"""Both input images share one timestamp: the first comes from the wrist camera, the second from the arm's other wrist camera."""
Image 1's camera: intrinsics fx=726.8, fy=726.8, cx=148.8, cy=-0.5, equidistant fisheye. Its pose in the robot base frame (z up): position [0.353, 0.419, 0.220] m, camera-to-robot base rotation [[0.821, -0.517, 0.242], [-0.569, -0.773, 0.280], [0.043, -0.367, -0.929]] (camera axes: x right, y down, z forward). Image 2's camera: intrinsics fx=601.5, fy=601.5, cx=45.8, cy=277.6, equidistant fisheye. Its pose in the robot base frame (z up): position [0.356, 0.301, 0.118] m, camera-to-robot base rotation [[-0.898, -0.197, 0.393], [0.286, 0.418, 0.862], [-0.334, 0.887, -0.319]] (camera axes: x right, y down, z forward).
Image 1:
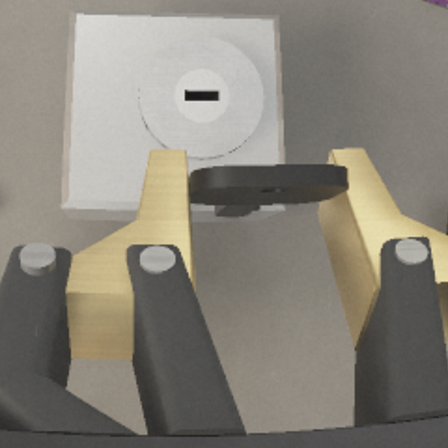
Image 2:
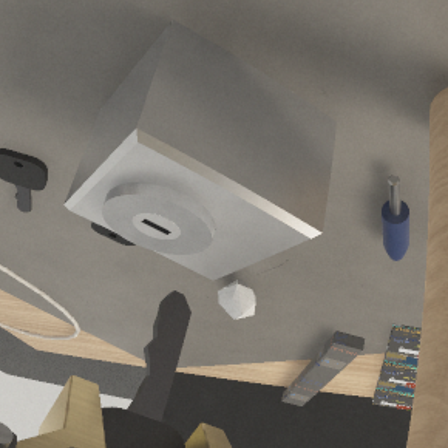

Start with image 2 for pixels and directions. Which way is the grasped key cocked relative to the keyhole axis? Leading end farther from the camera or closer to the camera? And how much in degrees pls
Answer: 1.3° closer

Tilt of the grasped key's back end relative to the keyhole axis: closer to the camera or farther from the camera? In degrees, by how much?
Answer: 1.3° farther

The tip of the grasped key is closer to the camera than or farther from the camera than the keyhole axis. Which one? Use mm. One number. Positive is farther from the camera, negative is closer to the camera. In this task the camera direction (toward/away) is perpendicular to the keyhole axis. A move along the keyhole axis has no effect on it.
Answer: -30.5

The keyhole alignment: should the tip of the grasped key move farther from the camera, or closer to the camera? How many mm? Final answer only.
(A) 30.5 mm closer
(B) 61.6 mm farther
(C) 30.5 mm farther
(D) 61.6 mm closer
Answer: C

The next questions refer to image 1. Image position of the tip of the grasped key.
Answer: (232, 212)

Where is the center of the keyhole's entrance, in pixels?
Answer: (202, 95)

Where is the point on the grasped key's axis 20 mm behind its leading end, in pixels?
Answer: (246, 200)

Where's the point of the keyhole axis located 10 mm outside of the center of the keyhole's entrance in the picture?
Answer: (206, 85)

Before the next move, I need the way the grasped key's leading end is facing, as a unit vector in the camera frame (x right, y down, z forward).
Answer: [-0.02, 0.38, 0.92]

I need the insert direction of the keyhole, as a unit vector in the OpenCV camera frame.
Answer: [-0.04, 0.37, 0.93]

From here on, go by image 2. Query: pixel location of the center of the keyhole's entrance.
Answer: (156, 226)

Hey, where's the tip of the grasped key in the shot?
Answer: (177, 293)

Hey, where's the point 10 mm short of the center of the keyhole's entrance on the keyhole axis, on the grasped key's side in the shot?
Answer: (146, 258)

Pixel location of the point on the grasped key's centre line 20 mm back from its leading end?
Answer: (151, 384)

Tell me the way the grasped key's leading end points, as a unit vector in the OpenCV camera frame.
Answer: [0.32, -0.90, 0.30]

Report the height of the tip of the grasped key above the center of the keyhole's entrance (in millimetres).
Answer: 28.7

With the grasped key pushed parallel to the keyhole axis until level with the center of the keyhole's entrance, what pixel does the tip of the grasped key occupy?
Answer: (208, 179)

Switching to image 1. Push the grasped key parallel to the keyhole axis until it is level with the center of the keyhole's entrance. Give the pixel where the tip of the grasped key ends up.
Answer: (213, 222)
